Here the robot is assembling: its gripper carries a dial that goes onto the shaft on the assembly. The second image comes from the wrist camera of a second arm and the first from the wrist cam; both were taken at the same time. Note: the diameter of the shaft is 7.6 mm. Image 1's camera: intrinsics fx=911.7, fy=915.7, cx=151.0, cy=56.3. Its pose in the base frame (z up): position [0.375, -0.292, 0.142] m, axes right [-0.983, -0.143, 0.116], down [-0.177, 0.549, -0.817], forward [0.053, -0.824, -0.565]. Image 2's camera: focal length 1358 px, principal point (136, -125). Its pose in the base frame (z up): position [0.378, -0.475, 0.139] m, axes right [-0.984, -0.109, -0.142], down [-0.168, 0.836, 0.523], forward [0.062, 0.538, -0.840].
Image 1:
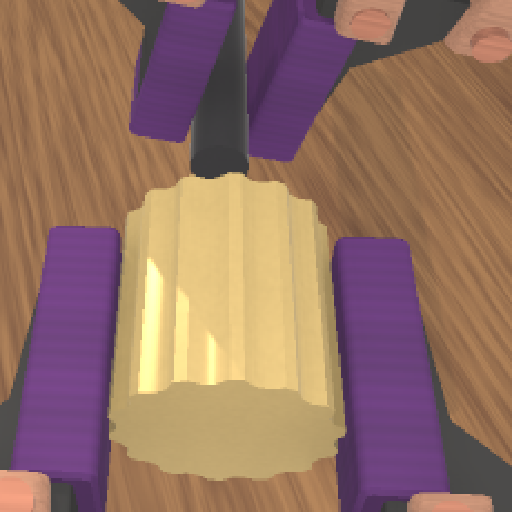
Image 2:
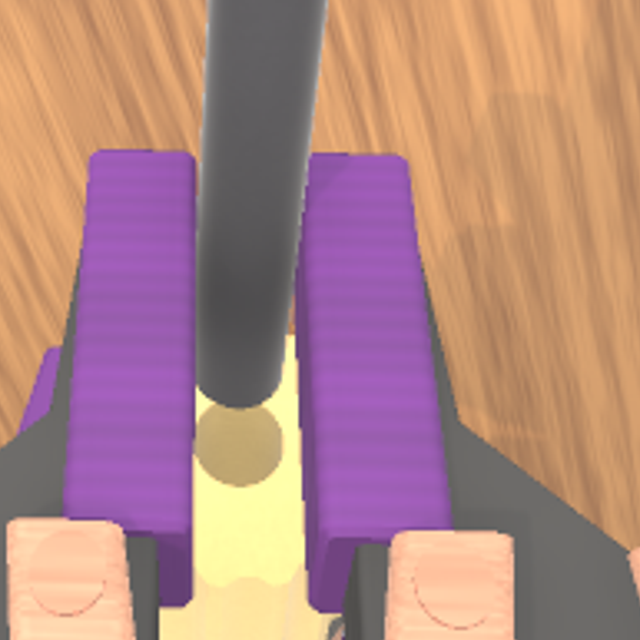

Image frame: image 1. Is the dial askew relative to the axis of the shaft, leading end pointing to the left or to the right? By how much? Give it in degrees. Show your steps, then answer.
Leading end at (224, 235)
20 mm back along its center line: (224, 398)
If it were straight, that would be at (224, 390)
The difference has a component of 0.0 px to the left
At about 9.73 px/mm, that's 0.0 / 9.73 = 0.0 mm
Its tail end leans asin(0.0 / 20) = 0° that way
Answer: 0°
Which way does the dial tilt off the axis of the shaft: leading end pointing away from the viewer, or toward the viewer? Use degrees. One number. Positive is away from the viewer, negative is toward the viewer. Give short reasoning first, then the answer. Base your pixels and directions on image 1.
If it were straight, the dial would be seen about 51° from end-on
It's seen about 56° from end-on
Its tail end leans 56 - 51 = 5° away from the viewer, so its leading end points toward the viewer
Answer: -5
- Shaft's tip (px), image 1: (219, 166)
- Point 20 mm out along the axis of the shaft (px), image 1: (218, 297)
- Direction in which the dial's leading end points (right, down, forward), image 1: [0.06, -0.70, 0.71]
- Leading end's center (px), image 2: (238, 441)
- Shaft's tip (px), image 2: (236, 366)
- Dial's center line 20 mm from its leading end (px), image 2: (232, 536)
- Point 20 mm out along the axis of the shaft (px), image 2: (225, 493)
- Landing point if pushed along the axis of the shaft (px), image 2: (245, 367)
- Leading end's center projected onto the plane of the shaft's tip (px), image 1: (224, 167)
